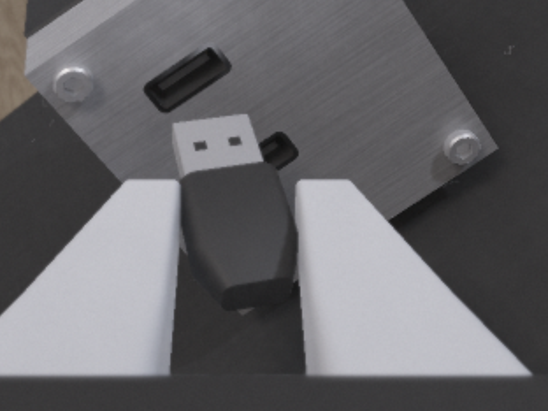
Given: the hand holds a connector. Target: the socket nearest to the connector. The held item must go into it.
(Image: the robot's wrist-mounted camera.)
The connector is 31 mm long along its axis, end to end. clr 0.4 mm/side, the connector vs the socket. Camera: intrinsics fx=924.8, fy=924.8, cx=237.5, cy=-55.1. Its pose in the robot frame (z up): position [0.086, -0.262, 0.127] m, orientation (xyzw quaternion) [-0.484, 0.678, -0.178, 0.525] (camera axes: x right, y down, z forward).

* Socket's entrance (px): (187, 78)
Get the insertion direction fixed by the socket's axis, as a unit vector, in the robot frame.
[0.97, 0.23, 0.00]
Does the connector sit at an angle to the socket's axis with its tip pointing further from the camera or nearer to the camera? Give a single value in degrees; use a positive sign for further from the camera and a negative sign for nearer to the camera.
-13.2
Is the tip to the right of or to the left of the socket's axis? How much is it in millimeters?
1.4 mm right
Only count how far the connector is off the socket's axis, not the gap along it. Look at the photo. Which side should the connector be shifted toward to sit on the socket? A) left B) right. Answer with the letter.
A
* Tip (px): (209, 127)
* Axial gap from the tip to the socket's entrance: 10.8 mm
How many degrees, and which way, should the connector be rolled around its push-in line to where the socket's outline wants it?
33.1° counterclockwise.
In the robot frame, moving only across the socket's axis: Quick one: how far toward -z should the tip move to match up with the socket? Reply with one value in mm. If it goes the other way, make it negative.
-3.8
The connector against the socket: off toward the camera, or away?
away
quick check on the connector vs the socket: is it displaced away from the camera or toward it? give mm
away from the camera, 3.5 mm
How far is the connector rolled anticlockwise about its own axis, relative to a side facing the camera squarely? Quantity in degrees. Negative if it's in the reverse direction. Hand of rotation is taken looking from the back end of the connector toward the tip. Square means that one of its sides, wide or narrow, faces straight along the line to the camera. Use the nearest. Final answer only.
-12.8
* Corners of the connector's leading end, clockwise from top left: (172, 122), (247, 112), (246, 133), (171, 143)
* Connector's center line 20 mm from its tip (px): (238, 228)
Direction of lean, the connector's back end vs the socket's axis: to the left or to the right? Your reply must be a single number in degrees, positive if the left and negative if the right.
-0.6
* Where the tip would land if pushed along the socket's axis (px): (200, 93)
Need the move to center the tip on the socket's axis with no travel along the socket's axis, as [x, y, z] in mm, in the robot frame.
[0.0, 0.0, 3.8]
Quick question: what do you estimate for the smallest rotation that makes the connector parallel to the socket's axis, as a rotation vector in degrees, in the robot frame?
[-3, 12, 4]
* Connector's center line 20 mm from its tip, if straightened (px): (230, 205)
